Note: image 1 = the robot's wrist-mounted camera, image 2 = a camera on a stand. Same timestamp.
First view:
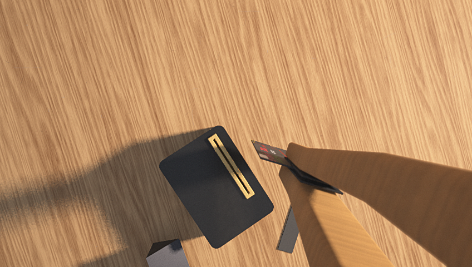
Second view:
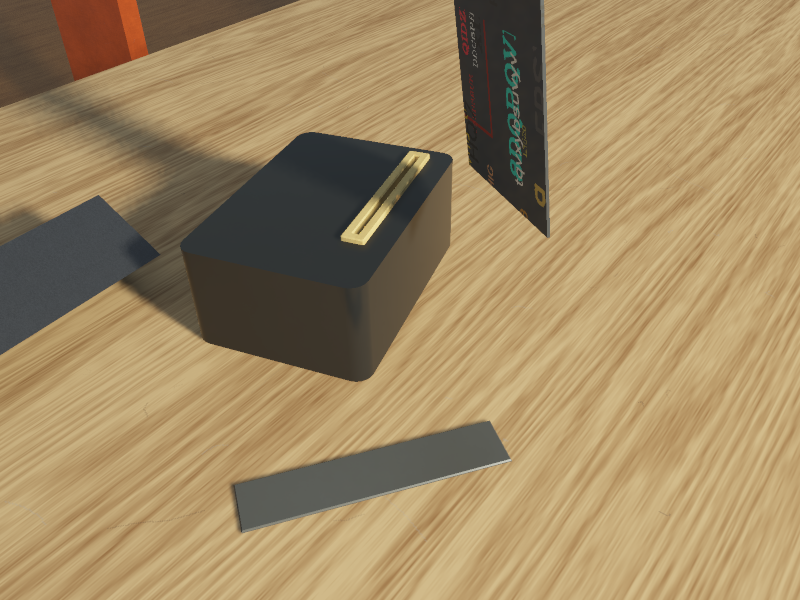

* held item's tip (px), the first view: (282, 149)
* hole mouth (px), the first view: (231, 166)
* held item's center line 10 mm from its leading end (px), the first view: (284, 151)
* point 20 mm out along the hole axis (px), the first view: (233, 169)
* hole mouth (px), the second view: (388, 191)
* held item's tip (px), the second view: (505, 197)
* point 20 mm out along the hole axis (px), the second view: (387, 136)
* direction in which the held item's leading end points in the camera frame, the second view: [0.14, 0.80, 0.58]
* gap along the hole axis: 11 mm
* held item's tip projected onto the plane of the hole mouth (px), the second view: (503, 229)
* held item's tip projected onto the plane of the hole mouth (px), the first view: (279, 148)

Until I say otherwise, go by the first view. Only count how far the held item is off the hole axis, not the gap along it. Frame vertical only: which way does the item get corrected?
Toward the bottom

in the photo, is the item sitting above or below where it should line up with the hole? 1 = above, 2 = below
1

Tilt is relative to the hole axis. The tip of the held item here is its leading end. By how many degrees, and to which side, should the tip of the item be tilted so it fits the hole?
6° to the left

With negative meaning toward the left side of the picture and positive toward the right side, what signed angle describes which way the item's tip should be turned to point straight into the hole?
-6°

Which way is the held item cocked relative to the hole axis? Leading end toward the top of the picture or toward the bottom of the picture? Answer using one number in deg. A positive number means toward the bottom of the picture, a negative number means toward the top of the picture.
-4

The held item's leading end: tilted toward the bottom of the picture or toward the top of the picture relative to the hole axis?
up

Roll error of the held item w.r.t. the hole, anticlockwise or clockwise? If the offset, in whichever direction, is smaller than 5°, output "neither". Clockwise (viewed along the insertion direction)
anticlockwise
